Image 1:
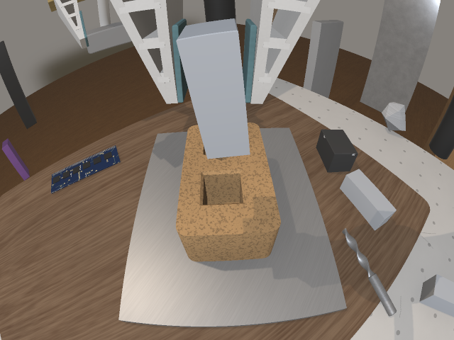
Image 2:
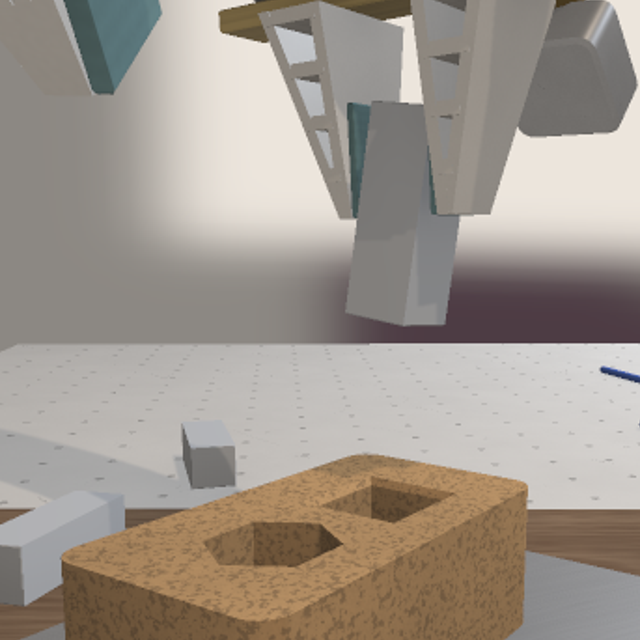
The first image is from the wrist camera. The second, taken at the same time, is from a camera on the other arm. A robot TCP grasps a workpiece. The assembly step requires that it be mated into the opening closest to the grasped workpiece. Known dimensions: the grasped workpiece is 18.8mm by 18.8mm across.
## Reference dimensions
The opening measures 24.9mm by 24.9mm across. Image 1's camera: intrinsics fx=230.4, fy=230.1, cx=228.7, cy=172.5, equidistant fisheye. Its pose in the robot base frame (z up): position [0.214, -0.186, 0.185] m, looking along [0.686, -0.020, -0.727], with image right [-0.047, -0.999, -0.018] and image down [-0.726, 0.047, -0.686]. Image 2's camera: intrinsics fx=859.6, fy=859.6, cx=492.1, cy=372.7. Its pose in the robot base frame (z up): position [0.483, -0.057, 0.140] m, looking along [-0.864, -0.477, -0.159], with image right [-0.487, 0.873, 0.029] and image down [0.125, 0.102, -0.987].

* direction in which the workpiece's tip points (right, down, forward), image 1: [0.12, 0.63, 0.77]
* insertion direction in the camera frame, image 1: [0.02, 0.69, 0.73]
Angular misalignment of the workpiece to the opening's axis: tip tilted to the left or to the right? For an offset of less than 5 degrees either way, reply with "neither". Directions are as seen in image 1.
right
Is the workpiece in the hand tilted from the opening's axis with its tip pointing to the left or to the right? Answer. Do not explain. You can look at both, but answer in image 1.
right
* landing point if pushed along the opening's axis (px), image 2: (393, 484)
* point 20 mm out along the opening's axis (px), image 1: (221, 164)
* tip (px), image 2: (395, 319)
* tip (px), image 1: (228, 142)
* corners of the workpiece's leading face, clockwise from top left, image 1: (209, 132), (246, 128), (250, 155), (207, 159)
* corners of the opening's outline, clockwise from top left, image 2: (311, 501), (371, 478), (447, 494), (391, 519)
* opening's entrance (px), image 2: (380, 497)
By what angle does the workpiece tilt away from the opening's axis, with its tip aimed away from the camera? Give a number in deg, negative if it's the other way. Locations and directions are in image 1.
3
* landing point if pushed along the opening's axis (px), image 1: (229, 200)
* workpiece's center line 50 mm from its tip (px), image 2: (421, 126)
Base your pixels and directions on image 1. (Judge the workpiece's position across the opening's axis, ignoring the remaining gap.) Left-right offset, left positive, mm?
-4 mm
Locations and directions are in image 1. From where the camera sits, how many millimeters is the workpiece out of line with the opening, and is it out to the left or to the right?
4 mm, to the right
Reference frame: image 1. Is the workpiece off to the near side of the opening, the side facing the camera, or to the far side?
near
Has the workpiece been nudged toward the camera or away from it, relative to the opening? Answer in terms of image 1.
Toward it
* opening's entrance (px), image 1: (222, 186)
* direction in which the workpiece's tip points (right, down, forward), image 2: [-0.15, 0.98, 0.16]
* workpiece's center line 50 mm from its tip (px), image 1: (210, 37)
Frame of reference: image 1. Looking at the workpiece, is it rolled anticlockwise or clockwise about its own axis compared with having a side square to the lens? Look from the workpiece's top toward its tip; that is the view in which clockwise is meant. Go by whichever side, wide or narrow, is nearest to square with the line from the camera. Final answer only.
clockwise
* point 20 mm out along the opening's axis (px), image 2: (381, 422)
